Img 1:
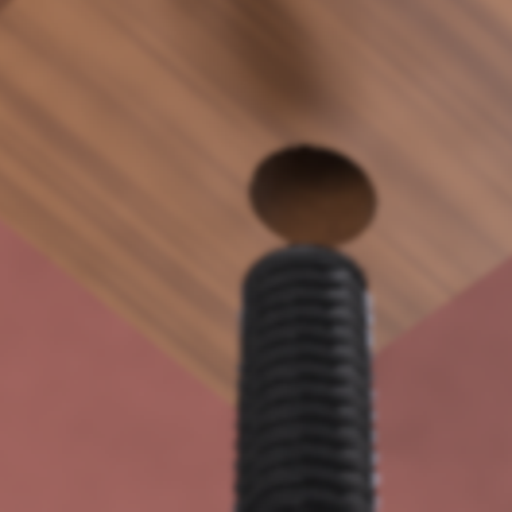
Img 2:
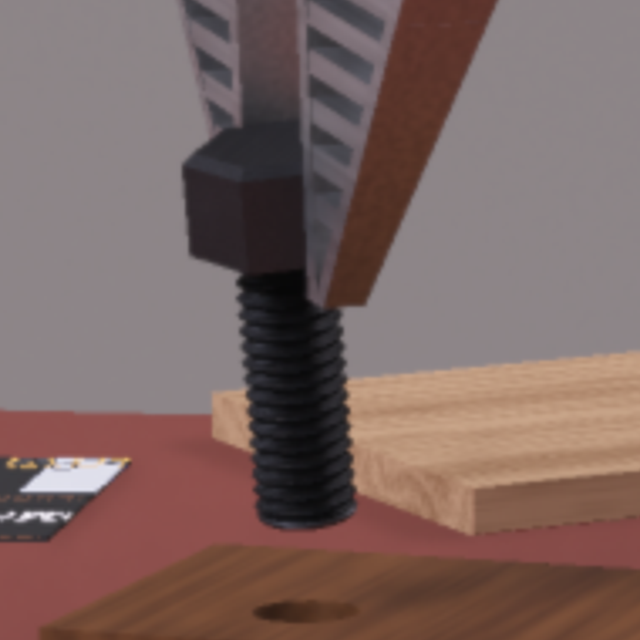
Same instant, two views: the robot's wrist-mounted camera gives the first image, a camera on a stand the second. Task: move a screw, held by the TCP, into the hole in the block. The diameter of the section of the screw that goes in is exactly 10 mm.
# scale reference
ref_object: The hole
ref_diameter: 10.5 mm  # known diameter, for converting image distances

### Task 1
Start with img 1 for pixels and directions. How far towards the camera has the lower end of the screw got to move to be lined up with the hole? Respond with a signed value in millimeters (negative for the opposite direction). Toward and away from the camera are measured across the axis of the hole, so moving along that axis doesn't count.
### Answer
-0.1

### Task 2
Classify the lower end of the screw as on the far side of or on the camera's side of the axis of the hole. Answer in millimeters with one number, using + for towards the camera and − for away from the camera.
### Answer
+0.1

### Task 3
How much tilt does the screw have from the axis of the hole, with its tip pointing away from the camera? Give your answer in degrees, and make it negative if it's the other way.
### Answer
-6

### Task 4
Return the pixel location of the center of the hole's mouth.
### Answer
[312, 197]

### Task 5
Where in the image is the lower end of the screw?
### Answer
[305, 285]

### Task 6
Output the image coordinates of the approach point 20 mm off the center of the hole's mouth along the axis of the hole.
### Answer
[275, 390]

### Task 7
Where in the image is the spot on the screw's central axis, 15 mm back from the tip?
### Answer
[305, 464]

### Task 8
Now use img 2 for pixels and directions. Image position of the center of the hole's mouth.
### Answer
[306, 611]

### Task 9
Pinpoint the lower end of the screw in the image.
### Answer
[307, 514]

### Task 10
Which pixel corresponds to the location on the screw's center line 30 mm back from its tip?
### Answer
[281, 214]

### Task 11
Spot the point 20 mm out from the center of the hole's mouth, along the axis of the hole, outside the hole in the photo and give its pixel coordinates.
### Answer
[302, 406]

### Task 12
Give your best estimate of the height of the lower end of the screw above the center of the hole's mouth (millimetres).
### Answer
9.7 mm

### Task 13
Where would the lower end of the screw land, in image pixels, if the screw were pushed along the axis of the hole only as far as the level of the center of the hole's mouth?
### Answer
[308, 612]

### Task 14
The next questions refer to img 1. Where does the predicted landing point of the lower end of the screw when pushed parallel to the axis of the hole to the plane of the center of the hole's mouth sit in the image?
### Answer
[321, 197]

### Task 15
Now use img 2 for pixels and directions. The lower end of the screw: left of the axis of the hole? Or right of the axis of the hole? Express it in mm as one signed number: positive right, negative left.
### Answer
+0.3
